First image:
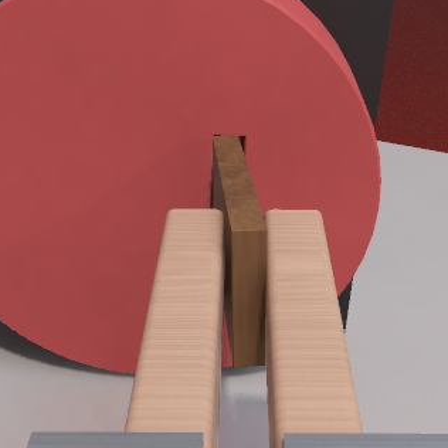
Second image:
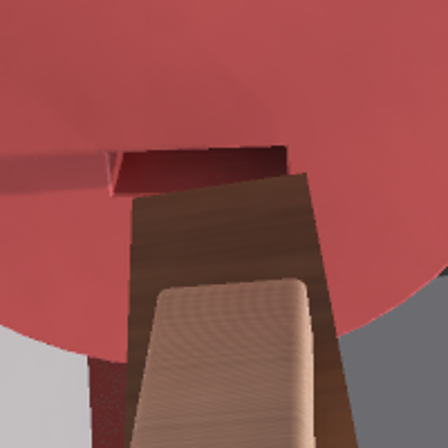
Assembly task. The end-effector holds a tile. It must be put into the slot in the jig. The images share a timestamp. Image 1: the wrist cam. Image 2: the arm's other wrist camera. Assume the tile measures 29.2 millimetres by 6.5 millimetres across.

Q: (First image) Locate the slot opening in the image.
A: (226, 188)
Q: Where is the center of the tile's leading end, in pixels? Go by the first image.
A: (225, 188)
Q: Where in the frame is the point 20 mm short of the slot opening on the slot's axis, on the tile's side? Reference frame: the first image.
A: (224, 225)
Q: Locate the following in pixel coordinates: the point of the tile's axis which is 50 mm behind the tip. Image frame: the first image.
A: (245, 284)
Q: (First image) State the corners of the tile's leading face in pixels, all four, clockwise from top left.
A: (212, 135), (237, 134), (238, 238), (214, 240)
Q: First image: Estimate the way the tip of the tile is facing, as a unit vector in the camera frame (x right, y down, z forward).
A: [-0.10, -0.31, 0.95]
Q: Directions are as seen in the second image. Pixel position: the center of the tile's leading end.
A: (221, 200)
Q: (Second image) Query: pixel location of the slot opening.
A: (198, 171)
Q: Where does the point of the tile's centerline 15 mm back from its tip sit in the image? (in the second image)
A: (226, 261)
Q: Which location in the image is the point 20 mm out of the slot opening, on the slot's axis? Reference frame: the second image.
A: (187, 239)
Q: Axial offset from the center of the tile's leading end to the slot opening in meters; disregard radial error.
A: 0.0093 m
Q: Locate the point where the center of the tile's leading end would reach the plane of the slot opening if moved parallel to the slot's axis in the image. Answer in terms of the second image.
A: (225, 170)
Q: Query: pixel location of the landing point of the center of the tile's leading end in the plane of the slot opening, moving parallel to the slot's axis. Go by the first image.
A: (226, 172)
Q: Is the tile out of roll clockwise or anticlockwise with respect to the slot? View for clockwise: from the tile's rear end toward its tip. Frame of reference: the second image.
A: anticlockwise
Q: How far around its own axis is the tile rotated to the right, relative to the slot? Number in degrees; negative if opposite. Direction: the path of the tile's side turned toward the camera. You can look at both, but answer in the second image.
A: -3
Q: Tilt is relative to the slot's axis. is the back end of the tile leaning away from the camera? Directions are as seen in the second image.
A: yes
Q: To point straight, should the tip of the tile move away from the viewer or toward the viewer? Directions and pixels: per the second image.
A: away
